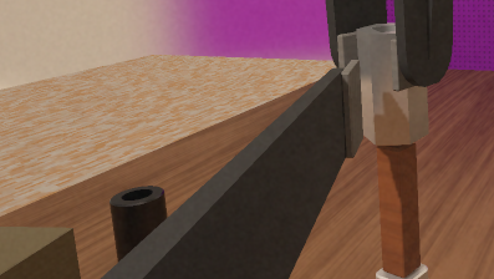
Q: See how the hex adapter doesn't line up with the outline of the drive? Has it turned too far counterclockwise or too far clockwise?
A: clockwise

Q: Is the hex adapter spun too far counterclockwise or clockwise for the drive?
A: Clockwise

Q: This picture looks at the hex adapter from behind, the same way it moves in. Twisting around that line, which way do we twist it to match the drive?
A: Counterclockwise.

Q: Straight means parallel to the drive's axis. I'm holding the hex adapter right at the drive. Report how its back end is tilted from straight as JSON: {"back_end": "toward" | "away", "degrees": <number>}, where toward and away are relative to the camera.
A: {"back_end": "toward", "degrees": 3}

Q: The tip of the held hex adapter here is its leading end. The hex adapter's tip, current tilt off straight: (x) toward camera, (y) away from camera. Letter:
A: y
